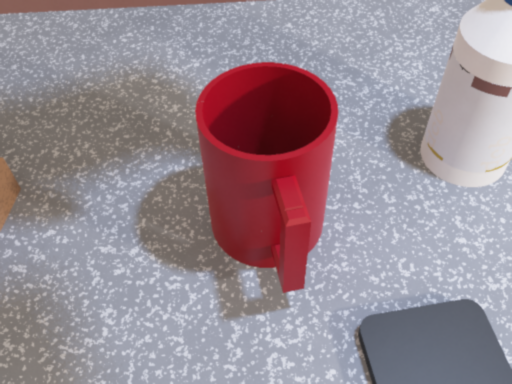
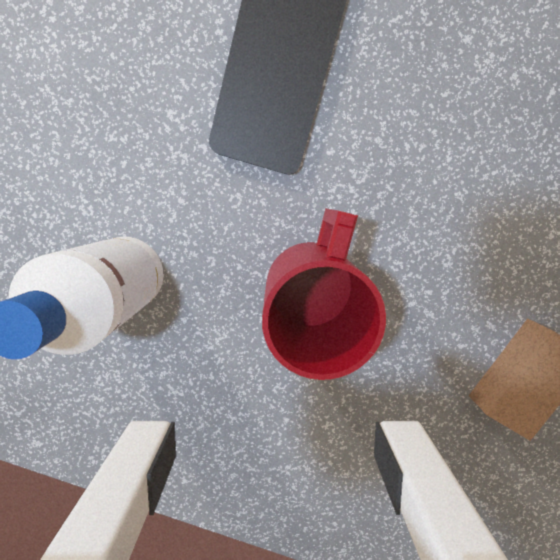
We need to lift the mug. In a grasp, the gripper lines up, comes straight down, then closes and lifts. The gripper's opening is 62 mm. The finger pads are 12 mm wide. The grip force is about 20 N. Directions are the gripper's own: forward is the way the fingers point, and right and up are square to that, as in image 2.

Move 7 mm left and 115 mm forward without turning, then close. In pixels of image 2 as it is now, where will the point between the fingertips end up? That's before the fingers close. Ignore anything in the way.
(264, 325)

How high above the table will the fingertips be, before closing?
93 mm

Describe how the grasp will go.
It's held firmly, and lifts cleanly.
